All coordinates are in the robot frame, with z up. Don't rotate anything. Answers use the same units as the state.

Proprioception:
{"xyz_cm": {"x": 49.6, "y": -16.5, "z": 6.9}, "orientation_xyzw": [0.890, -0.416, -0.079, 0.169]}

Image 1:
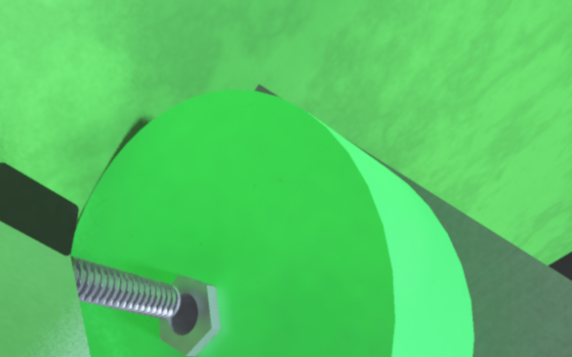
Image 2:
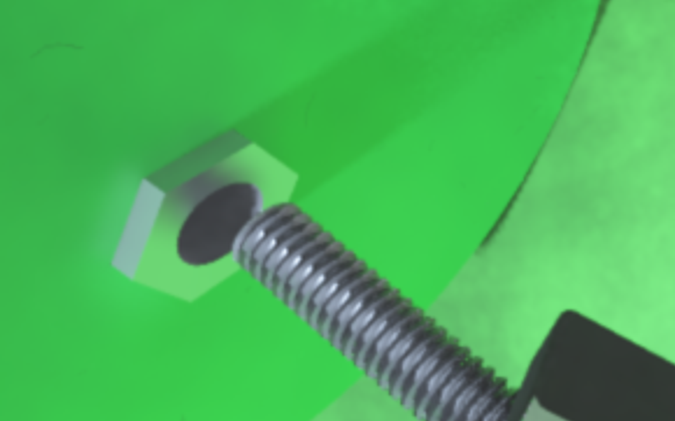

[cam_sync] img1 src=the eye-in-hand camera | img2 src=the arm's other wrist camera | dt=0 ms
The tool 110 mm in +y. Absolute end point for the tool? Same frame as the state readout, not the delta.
{"x": 49.6, "y": -5.5, "z": 6.9}
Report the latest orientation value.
[0.890, -0.416, -0.079, 0.169]
